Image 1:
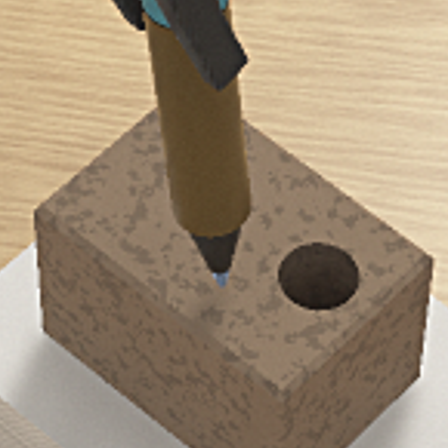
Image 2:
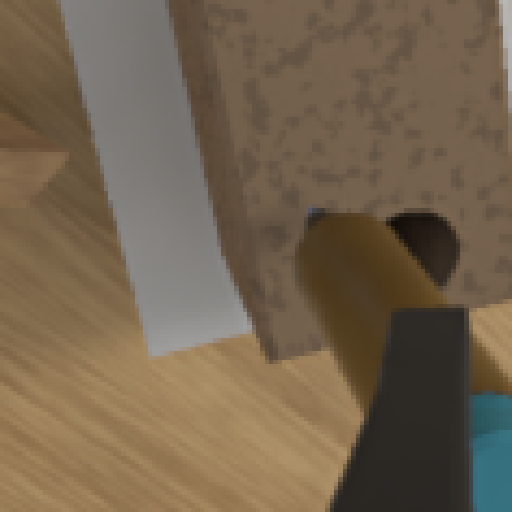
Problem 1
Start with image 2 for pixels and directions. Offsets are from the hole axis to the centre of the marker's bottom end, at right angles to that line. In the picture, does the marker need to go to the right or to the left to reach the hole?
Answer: It needs to go to the right.

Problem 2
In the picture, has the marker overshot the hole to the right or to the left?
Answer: It has overshot to the left.

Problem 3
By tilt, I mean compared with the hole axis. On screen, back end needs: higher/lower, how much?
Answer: Lower, 5°

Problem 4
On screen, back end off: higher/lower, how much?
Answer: Higher, 5°

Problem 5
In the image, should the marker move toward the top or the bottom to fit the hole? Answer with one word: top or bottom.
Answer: bottom

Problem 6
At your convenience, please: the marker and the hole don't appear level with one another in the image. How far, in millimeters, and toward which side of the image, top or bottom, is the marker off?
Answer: Toward the top, 12.1 mm

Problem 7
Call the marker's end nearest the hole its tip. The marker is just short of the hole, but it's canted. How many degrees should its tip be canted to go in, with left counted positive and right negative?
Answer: +2°

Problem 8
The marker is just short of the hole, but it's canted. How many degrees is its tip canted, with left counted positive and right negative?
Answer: -2°
